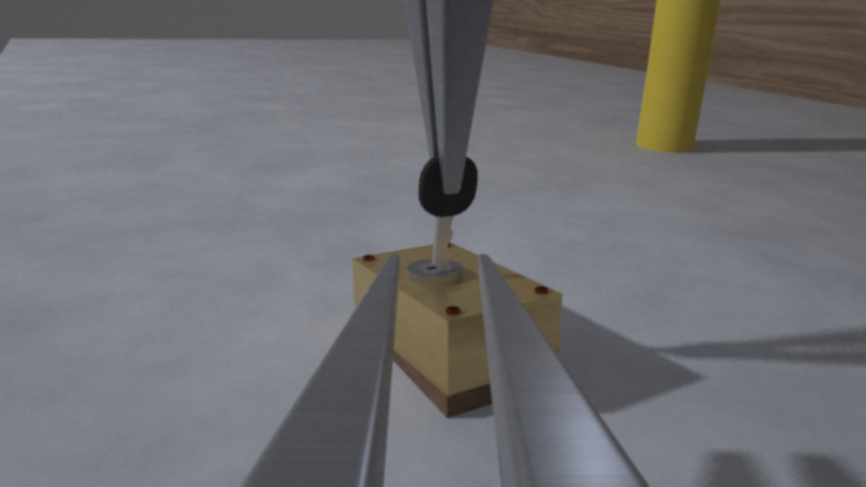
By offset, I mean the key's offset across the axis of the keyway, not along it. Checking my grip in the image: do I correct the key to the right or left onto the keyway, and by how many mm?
Left, 2.2 mm

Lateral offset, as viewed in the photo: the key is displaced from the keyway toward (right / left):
Right

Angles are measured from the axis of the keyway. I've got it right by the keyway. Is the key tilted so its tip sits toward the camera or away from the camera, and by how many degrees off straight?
Tip away from the camera, 5°

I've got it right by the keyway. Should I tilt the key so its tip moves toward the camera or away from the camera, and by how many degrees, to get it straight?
Tip toward the camera, 5°

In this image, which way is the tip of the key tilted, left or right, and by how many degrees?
Left, 5 degrees

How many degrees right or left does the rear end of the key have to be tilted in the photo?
5° left.

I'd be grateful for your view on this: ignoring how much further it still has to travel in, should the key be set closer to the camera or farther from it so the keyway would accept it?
farther

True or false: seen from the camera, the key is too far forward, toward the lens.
True
